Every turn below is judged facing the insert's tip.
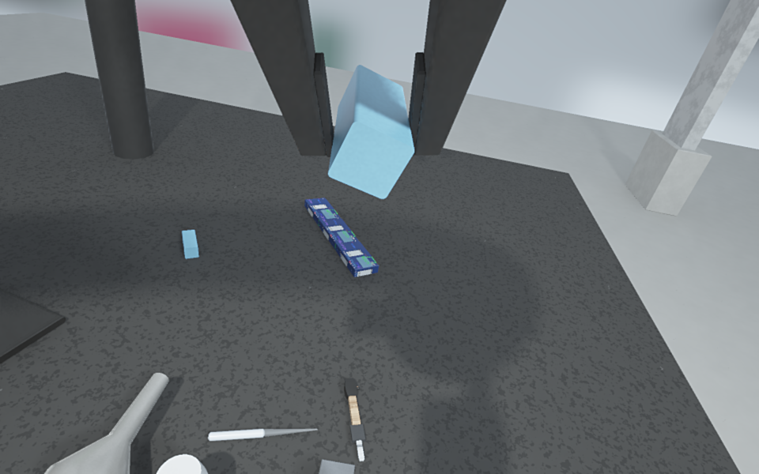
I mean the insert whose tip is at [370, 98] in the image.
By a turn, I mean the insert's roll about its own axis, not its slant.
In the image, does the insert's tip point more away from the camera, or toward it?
Away

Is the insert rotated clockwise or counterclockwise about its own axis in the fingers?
Counterclockwise

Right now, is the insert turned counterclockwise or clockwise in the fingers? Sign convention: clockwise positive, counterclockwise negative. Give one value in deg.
-27
